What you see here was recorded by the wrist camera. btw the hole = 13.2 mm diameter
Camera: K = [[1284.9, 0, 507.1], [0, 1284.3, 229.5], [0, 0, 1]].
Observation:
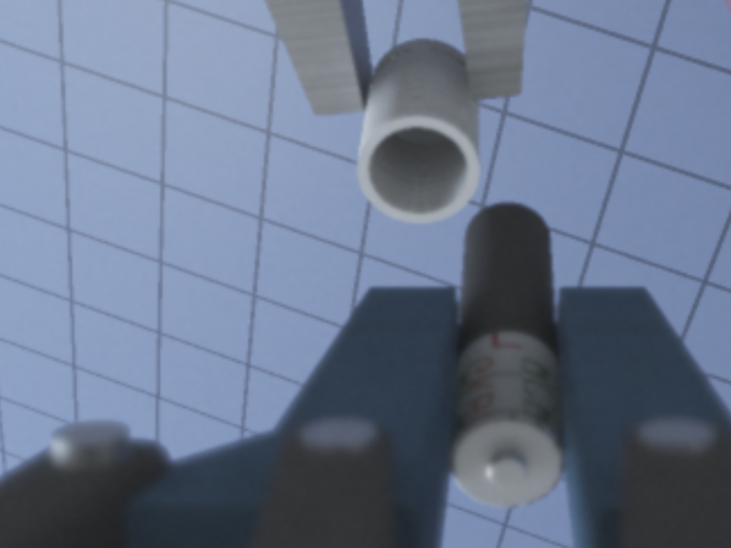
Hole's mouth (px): [418, 171]
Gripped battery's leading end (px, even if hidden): [507, 239]
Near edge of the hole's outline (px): [418, 126]
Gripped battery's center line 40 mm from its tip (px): [507, 437]
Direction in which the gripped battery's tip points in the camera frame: [0.00, -0.46, 0.89]
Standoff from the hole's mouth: 16.9 mm
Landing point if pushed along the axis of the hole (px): [505, 171]
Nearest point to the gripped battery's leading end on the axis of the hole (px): [412, 239]
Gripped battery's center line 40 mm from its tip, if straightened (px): [515, 465]

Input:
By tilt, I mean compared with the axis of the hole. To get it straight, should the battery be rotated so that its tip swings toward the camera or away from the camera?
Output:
Toward the camera

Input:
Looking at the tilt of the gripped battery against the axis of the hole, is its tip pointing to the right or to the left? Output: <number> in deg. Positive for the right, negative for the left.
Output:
+1
